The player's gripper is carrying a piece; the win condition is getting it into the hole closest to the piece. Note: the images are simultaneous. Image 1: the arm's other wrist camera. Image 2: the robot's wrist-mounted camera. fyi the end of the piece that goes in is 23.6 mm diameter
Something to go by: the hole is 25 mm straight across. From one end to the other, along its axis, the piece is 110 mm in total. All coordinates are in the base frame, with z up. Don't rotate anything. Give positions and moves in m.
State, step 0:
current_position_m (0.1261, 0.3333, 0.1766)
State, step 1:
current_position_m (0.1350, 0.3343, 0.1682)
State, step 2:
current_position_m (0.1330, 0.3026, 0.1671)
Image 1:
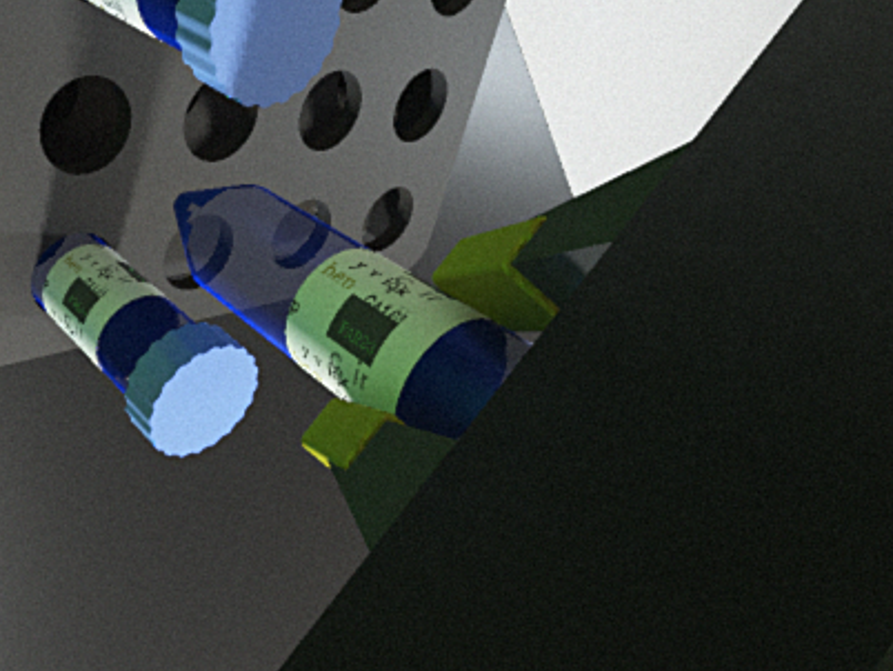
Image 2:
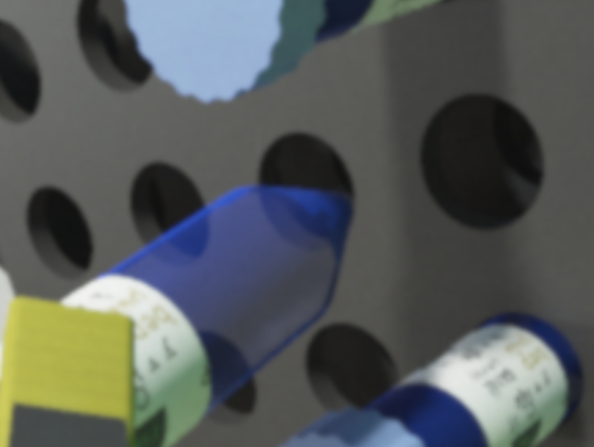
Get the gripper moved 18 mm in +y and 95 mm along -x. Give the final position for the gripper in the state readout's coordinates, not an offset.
(0.0380, 0.3206, 0.1671)

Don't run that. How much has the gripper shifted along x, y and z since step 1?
(-0.0020, -0.0317, -0.0011)
